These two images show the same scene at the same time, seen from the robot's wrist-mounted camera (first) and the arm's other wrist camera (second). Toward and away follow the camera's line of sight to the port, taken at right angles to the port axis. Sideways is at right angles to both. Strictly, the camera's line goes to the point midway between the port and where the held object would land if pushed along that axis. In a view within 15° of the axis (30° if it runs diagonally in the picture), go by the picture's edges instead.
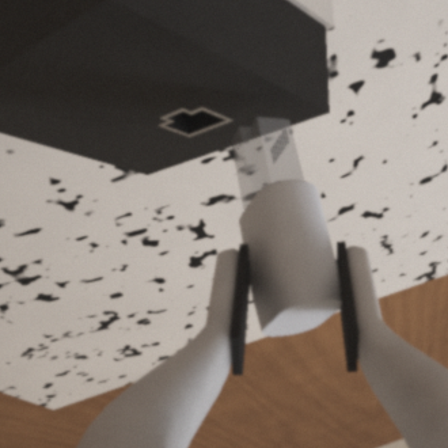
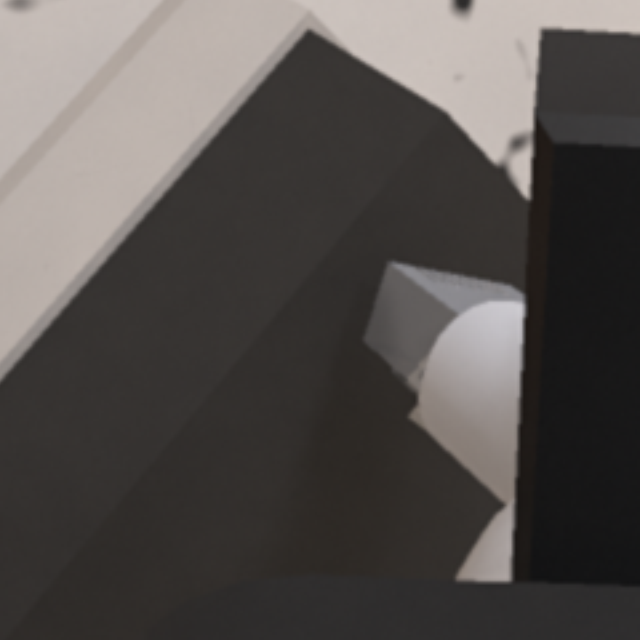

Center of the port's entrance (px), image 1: [195, 122]
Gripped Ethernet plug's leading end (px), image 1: [261, 135]
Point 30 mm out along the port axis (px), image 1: [188, 265]
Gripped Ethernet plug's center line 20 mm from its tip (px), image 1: [282, 228]
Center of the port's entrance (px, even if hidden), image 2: [473, 373]
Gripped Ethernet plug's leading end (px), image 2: [437, 311]
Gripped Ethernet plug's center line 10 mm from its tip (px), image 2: [494, 355]
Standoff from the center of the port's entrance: 7.1 mm
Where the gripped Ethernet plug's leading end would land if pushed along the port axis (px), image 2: [386, 273]
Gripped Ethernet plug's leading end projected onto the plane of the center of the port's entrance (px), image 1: [262, 101]
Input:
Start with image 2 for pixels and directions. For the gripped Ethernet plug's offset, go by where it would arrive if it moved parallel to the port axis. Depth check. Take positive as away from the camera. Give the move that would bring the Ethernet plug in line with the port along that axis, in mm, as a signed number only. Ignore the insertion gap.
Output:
+17.4
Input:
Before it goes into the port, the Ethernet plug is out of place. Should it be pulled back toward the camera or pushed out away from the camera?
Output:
Pushed out
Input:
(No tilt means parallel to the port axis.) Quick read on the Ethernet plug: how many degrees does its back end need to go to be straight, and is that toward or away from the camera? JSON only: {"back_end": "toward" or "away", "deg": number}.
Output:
{"back_end": "away", "deg": 15}
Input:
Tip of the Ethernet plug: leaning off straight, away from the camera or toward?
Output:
Away
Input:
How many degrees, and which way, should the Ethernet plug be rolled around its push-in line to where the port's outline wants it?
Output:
25° clockwise.
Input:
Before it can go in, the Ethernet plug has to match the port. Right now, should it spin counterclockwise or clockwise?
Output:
clockwise
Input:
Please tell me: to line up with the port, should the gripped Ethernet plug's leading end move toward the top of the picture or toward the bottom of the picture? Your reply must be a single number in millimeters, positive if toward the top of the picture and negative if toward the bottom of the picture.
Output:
-2.4
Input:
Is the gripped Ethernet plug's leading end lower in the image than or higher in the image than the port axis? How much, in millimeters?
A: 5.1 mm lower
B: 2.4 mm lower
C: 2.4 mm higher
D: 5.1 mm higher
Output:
C
